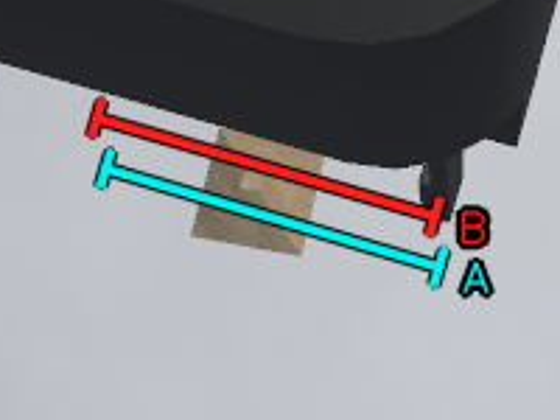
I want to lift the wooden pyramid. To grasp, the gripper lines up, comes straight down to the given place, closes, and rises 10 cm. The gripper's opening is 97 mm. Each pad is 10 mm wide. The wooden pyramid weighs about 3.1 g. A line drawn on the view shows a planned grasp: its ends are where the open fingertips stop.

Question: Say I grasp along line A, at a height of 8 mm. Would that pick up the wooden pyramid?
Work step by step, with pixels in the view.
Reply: Open fingertips: (105, 168) and (439, 267)
Way in: clear.
The fingers overlap it by 5 mm from their tips.
They meet a corner or a slope.
That's too steep for friction to hold.
Answer: No
